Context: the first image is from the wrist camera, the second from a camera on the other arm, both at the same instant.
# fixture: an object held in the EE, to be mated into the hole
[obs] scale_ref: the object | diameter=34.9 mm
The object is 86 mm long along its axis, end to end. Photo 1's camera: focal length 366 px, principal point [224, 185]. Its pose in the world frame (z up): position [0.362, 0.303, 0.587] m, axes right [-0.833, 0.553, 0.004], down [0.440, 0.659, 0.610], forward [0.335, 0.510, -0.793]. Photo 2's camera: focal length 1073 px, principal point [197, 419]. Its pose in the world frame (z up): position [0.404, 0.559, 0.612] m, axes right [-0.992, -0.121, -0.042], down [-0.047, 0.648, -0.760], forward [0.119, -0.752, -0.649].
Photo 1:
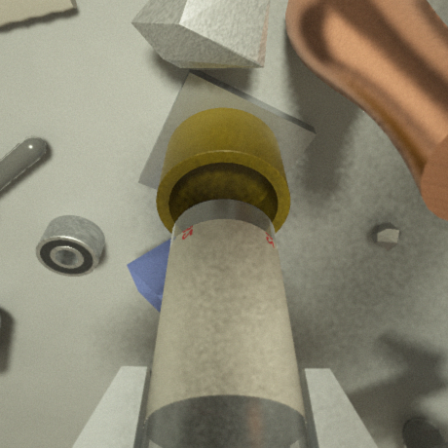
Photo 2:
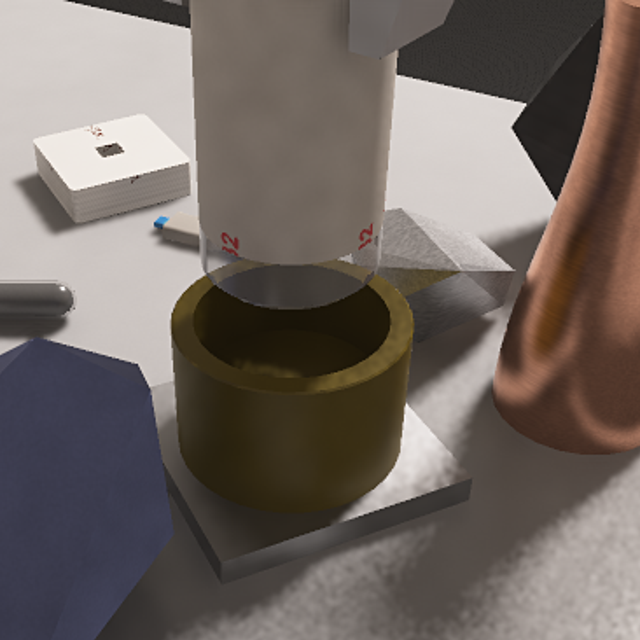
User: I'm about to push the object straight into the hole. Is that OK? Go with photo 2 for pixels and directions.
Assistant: Yes. It's lined up and straight, so push it straight in.
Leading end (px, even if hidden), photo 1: [223, 234]
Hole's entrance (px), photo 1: [223, 207]
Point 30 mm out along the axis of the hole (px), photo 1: [223, 272]
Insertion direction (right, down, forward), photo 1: [0.00, -0.61, 0.79]
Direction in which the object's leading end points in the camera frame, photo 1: [-0.01, -0.61, 0.79]
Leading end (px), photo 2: [289, 264]
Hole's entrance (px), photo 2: [291, 317]
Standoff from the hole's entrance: 1.30 cm
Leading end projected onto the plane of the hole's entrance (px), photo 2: [288, 319]
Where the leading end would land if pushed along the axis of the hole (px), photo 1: [223, 209]
